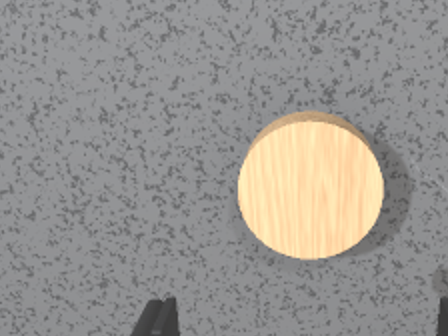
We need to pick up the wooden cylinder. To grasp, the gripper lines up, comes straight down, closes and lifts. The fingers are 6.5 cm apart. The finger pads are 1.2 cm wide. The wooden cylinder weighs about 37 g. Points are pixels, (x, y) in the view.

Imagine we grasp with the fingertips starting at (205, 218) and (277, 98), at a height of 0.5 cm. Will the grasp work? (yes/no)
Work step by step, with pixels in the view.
Way in: clear.
The fingers overlap it by 1.5 cm from their tips.
They only catch its edge, so the first finger pushes it aside.
Answer: no
